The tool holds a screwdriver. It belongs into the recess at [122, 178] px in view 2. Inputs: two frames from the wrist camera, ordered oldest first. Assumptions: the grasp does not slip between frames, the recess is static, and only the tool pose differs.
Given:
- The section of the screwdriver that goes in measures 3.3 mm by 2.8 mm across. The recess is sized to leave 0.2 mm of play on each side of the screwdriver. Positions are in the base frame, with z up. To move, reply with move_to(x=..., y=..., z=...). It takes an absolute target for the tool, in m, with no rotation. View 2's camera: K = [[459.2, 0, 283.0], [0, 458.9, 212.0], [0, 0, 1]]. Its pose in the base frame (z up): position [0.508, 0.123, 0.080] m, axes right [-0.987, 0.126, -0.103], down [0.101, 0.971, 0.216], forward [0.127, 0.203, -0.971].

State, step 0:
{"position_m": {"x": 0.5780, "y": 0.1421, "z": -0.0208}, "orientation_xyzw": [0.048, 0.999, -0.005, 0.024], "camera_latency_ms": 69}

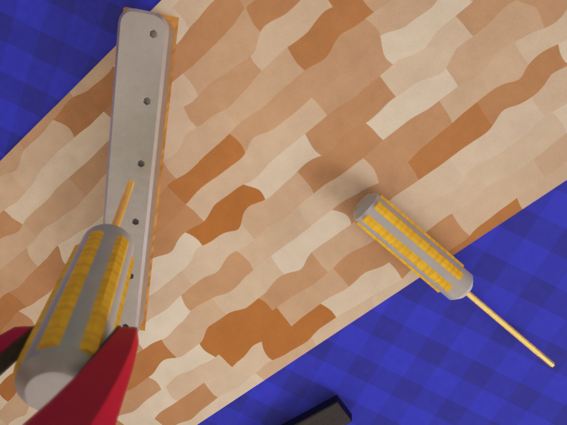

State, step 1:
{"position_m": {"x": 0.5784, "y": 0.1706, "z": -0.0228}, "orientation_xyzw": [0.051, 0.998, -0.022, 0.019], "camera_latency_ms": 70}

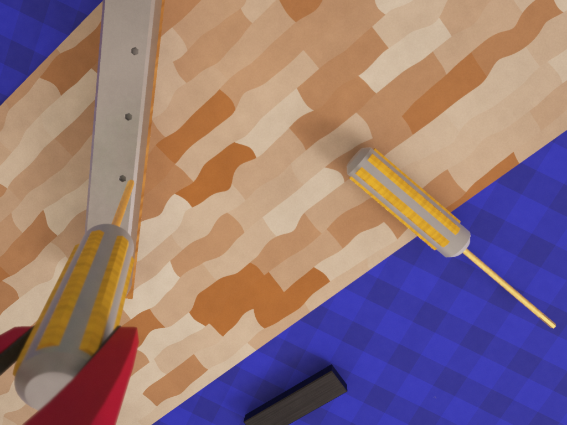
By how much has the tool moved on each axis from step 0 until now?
{"x": 0.0004, "y": 0.0285, "z": -0.0020}
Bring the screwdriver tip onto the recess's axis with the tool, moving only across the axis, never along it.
move_to(x=0.5859, y=0.1701, z=-0.0214)
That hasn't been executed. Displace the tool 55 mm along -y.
move_to(x=0.5784, y=0.1156, z=-0.0228)
